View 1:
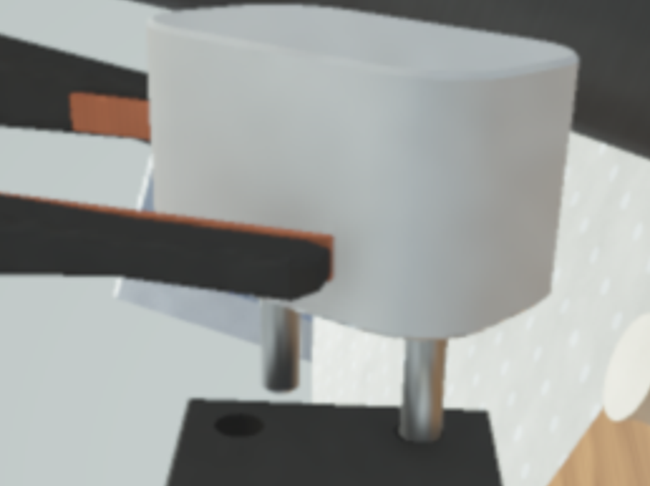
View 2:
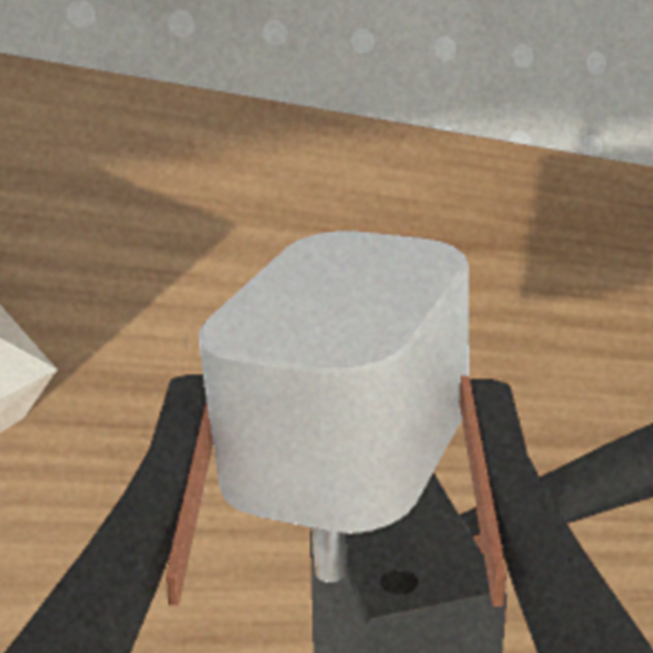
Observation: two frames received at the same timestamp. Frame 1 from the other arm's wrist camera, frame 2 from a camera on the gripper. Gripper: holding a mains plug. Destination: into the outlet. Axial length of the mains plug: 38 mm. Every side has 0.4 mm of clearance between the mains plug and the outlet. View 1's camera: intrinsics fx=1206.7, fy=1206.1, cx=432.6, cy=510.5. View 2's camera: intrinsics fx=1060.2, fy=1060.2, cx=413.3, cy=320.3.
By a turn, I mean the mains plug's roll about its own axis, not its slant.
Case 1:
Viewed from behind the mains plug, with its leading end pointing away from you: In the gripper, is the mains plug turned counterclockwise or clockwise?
clockwise

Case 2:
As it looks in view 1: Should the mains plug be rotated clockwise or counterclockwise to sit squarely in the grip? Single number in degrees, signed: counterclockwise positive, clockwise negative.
22

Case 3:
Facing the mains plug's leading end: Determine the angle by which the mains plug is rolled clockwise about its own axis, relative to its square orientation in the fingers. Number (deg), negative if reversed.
-22
